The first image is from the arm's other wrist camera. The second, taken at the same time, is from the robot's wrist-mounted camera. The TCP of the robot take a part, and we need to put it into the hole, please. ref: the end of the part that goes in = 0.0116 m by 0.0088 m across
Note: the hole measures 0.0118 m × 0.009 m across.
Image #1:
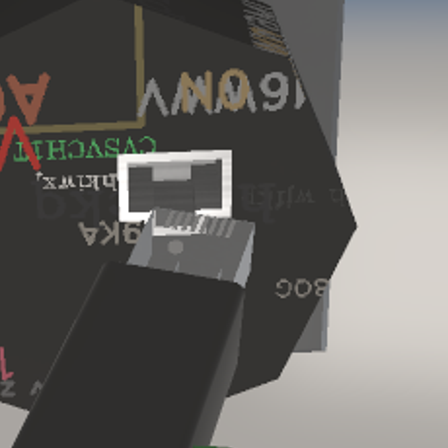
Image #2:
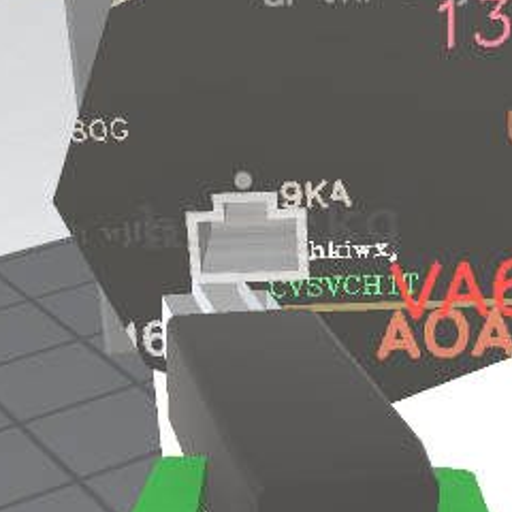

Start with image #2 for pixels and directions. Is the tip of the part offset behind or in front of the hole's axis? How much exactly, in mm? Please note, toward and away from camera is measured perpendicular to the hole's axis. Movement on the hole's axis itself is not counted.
behind, 2 mm
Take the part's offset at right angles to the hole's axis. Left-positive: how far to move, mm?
-2 mm
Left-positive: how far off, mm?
2 mm
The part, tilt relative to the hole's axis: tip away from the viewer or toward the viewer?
away
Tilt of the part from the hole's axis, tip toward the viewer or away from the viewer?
away
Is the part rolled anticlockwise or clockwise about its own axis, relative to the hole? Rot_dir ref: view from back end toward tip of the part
clockwise
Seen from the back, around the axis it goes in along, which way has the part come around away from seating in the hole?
Clockwise
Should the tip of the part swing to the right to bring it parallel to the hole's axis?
yes
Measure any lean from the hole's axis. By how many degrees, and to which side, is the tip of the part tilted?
13° to the left
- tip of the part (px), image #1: [202, 238]
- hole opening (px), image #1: [174, 186]
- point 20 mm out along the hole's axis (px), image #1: [180, 255]
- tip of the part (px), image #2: [214, 320]
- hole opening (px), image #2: [248, 246]
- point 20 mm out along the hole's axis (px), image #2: [236, 317]
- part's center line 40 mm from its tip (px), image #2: [298, 460]
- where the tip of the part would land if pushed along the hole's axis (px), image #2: [227, 256]
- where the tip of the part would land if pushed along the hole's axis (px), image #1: [195, 176]
